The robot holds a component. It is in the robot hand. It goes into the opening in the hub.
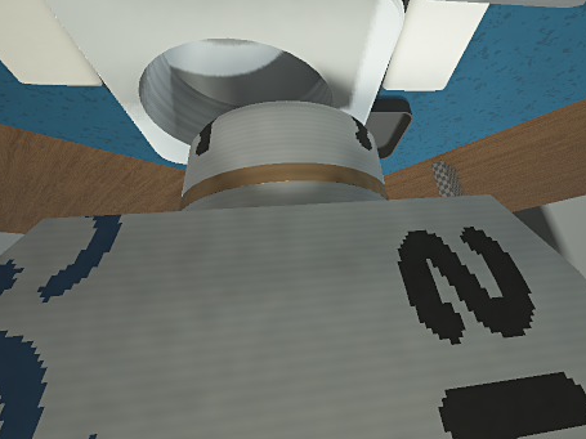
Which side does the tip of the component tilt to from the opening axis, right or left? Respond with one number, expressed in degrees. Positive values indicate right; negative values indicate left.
-1
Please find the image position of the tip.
(286, 153)
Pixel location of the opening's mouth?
(243, 113)
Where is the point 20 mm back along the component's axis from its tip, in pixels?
(290, 286)
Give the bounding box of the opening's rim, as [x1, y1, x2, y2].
[138, 38, 333, 156]
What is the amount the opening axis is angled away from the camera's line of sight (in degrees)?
53 degrees
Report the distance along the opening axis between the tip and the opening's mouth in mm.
8 mm
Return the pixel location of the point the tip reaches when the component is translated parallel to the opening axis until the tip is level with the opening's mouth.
(286, 114)
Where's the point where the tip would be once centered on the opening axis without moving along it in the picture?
(239, 153)
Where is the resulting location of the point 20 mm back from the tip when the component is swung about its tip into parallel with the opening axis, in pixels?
(287, 286)
